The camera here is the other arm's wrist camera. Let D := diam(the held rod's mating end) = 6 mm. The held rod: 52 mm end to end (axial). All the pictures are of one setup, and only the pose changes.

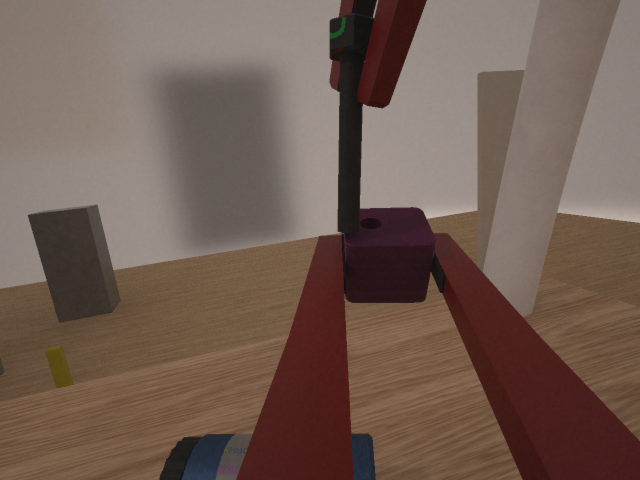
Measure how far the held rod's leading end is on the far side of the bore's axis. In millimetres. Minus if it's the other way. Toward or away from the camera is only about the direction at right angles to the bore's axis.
-6.9

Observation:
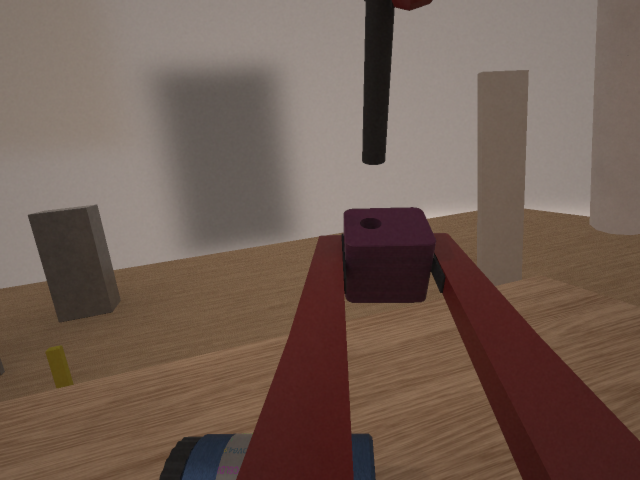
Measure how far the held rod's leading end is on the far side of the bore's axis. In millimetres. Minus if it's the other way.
-0.1

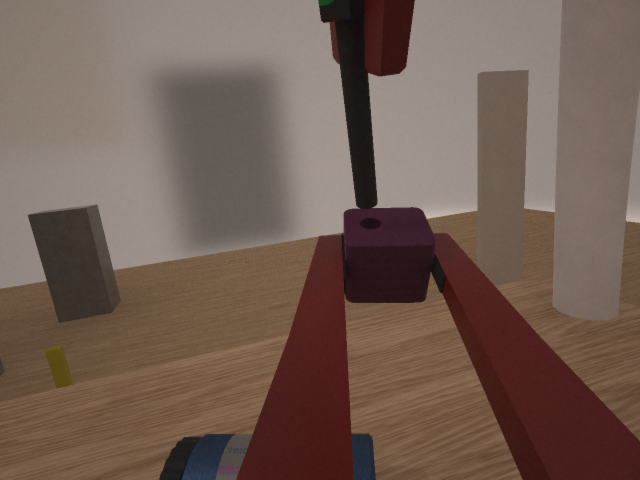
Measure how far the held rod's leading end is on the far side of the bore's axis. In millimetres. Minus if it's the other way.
-1.2

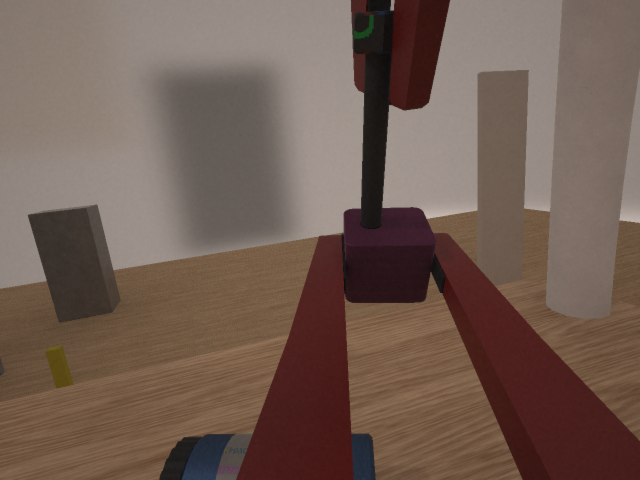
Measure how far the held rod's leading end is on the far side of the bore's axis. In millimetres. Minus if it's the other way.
0.0

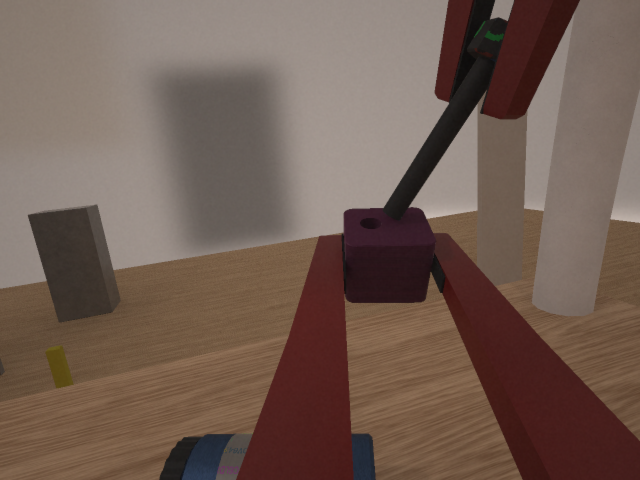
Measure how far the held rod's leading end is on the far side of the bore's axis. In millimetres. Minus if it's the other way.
+2.9

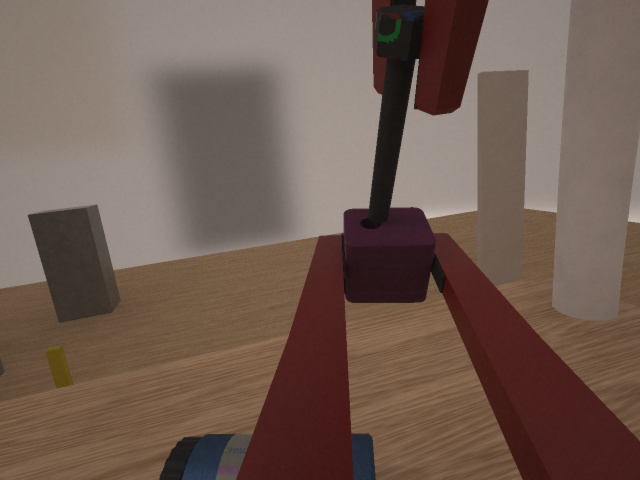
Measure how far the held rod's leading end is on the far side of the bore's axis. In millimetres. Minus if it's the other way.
+2.5

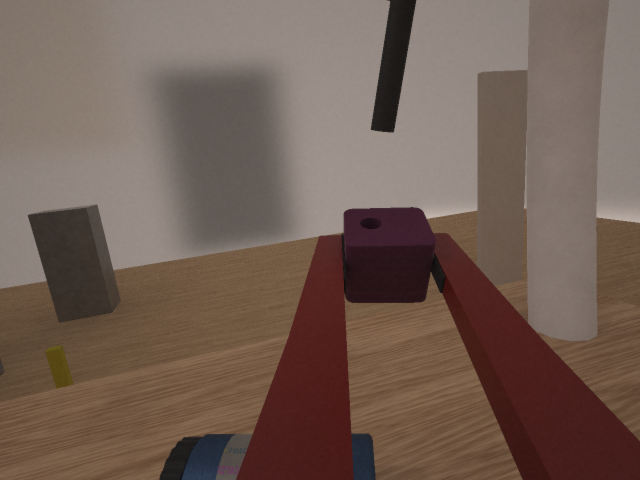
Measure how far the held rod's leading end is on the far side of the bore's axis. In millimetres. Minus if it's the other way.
+3.3

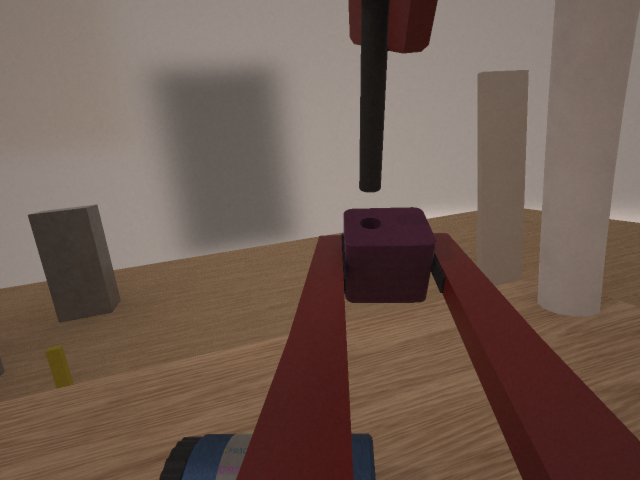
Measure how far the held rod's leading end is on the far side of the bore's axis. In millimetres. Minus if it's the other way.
+1.4
